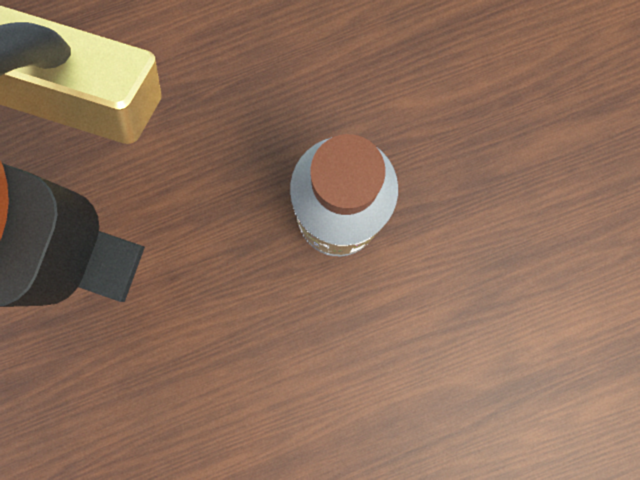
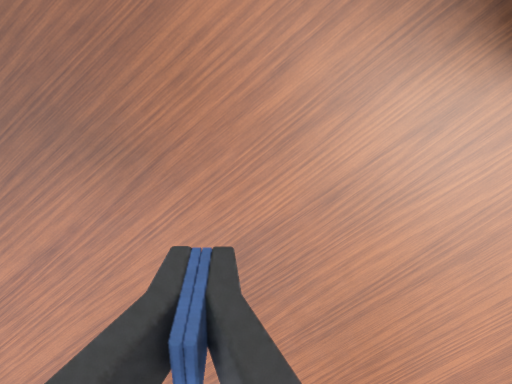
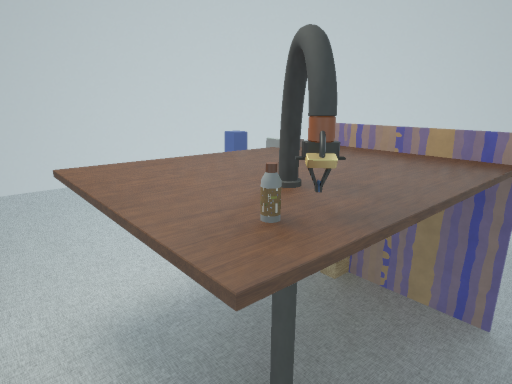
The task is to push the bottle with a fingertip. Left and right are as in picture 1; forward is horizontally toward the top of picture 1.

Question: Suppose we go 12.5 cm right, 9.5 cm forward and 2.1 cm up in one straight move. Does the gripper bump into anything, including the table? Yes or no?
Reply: No
